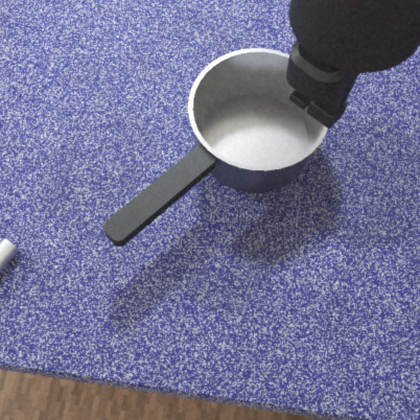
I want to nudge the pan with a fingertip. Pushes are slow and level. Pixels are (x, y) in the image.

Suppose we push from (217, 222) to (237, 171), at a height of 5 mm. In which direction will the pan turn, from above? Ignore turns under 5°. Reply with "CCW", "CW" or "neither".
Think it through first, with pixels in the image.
In the image, it goes mostly up.
The center of mass is at (250, 133). Projected to the push's height, it's at (249, 143).
The push's line passes through the center of mass.
Pushing up, through the center of mass, slides it with almost no turn.
Answer: neither
